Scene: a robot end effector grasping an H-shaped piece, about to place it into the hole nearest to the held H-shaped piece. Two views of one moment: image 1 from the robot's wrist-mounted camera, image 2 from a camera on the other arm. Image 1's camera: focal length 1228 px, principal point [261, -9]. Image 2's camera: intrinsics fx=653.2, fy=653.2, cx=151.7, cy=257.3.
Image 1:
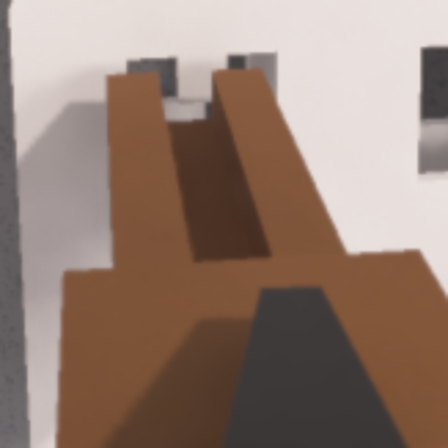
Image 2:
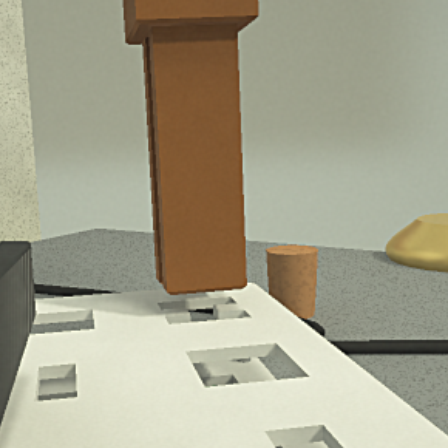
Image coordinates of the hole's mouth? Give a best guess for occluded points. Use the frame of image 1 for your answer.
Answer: [203, 128]

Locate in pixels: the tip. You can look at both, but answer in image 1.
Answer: [184, 142]

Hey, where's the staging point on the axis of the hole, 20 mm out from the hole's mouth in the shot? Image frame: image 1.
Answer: [221, 173]

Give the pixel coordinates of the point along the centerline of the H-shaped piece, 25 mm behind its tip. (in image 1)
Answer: [198, 205]

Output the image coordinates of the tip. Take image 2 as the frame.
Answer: [199, 285]

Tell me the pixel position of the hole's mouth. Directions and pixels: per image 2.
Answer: [201, 309]

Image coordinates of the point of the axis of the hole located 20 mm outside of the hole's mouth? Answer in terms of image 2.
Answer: [199, 246]

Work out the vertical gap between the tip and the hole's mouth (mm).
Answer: 6.8

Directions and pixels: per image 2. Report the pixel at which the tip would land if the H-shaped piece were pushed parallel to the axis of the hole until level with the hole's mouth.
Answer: [200, 306]

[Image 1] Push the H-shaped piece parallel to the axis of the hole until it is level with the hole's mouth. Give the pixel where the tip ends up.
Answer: [179, 128]

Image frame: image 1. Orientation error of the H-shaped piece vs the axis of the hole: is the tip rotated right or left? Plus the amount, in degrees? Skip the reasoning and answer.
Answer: 2° right

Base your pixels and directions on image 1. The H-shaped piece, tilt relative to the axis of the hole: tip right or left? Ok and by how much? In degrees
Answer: 2° right

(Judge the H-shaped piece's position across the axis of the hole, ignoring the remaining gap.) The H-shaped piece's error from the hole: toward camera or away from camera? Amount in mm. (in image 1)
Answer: Toward camera, 1.5 mm.

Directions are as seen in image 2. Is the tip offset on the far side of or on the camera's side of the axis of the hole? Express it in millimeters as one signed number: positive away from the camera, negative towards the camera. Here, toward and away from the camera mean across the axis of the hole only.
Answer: 3.9
